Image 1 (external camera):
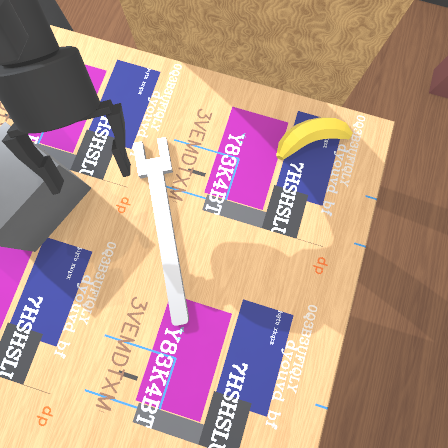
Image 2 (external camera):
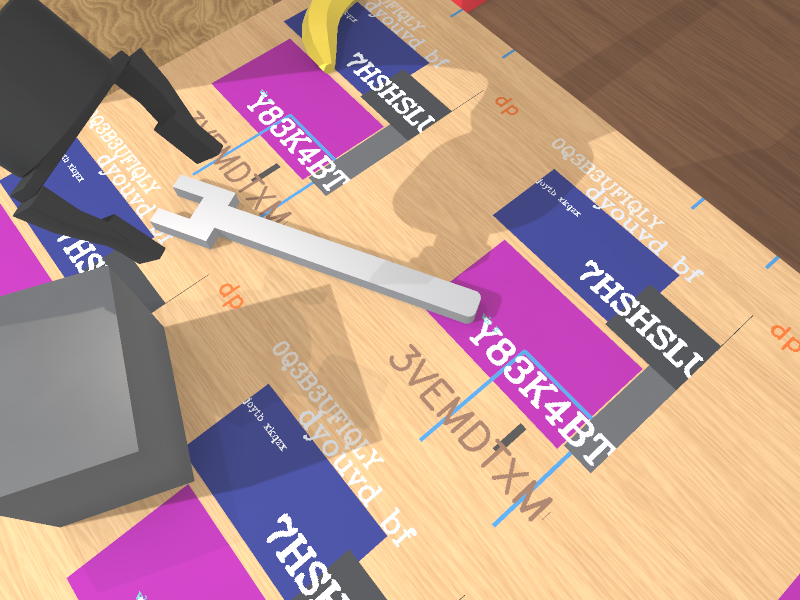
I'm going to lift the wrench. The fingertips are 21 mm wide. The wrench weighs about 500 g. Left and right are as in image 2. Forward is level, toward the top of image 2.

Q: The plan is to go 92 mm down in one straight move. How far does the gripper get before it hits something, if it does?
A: About 39 mm
